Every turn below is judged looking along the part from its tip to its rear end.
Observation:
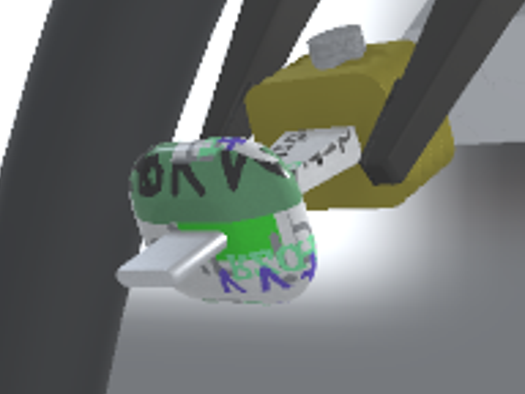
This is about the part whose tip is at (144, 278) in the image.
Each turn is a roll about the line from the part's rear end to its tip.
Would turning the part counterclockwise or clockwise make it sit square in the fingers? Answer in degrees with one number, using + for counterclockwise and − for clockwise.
-5
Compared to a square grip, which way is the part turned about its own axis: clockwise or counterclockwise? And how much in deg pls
Counterclockwise, 5 degrees
